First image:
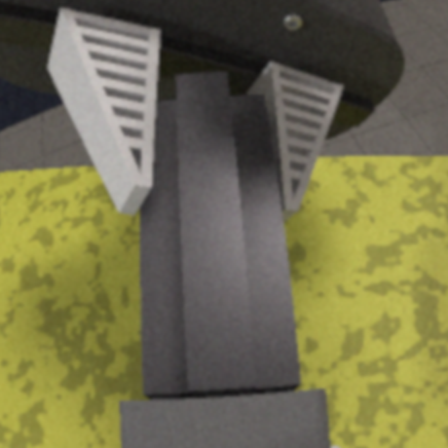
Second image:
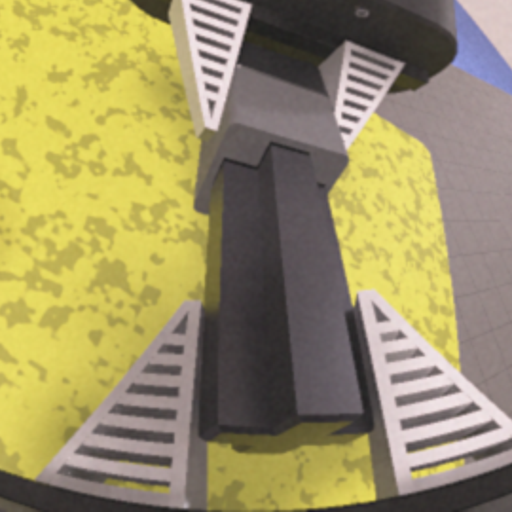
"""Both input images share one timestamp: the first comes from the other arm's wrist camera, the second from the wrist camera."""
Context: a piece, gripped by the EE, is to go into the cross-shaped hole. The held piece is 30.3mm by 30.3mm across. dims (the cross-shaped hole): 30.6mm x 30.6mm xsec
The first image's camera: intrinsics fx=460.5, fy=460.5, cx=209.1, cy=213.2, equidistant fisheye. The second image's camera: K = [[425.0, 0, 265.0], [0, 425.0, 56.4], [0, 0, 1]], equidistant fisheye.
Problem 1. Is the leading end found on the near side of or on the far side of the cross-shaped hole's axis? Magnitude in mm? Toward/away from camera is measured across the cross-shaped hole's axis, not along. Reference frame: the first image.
0.0 mm
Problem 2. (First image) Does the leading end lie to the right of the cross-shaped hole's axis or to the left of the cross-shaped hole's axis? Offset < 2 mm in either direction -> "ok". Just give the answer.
ok
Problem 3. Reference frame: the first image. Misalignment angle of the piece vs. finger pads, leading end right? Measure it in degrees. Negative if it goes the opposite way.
1
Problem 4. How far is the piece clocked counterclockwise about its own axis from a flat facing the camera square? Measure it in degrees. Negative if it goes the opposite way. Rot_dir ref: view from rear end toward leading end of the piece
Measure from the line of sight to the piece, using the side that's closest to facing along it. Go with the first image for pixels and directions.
0
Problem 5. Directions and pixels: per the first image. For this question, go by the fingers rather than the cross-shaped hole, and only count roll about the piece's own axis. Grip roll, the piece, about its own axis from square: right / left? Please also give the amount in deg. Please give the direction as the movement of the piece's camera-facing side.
25° left
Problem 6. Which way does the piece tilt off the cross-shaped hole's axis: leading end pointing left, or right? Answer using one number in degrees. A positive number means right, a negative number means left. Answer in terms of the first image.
0
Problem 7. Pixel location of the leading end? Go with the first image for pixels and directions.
(222, 397)
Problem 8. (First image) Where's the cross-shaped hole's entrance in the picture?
(222, 398)
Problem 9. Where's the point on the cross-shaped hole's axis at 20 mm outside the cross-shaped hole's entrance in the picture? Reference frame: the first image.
(216, 303)
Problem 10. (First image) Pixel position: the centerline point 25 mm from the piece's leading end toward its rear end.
(215, 279)
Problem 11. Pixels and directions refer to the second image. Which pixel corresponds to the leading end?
(268, 187)
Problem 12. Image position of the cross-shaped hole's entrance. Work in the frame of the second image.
(268, 186)
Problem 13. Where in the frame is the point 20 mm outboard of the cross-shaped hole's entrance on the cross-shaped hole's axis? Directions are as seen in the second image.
(273, 241)
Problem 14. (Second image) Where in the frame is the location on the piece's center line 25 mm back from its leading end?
(274, 257)
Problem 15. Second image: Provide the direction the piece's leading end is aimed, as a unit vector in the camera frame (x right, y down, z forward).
[-0.05, -0.44, 0.90]
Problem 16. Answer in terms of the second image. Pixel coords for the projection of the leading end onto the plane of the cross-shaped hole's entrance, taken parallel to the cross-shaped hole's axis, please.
(268, 186)
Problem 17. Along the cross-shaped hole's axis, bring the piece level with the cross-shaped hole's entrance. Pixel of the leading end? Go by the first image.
(222, 398)
